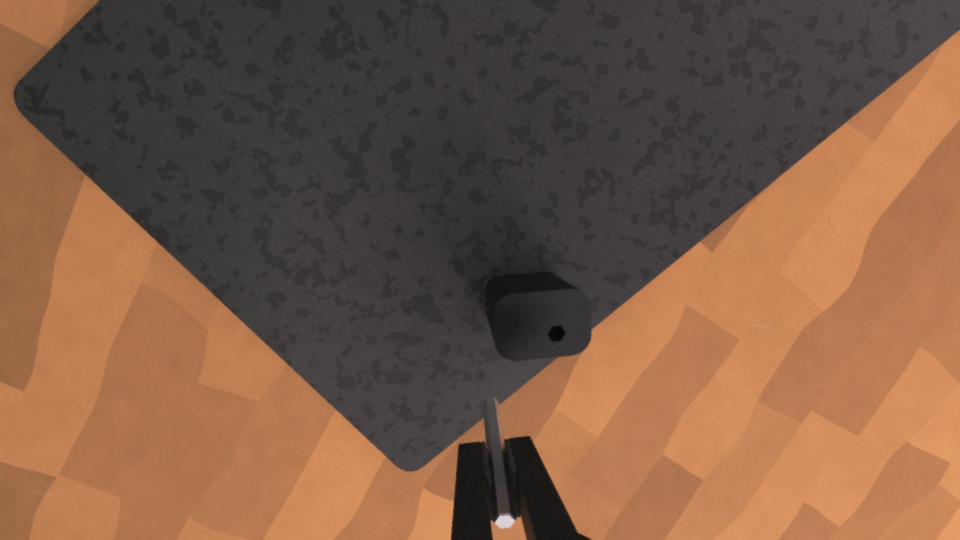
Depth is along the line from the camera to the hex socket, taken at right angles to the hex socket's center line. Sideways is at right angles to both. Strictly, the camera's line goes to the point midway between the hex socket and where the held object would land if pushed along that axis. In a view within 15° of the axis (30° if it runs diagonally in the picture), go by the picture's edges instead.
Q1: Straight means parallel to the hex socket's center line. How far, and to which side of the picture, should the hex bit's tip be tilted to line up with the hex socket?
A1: 4° to the left
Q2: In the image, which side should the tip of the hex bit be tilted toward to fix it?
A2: Left
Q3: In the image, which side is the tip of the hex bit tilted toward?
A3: Right
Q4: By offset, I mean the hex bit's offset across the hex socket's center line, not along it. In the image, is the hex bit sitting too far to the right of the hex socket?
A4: No
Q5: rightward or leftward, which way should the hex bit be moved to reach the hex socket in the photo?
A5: rightward
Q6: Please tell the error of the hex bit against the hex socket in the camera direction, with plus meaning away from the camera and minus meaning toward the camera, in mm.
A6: +13 mm
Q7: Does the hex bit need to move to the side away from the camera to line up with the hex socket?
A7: No
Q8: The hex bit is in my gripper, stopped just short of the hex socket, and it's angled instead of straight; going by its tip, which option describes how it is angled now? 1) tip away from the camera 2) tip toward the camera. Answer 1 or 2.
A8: 2
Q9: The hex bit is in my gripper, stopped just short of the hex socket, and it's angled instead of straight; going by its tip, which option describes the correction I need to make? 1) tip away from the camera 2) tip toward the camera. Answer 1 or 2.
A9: 1
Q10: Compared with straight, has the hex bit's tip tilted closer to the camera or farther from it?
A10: Closer to the camera.
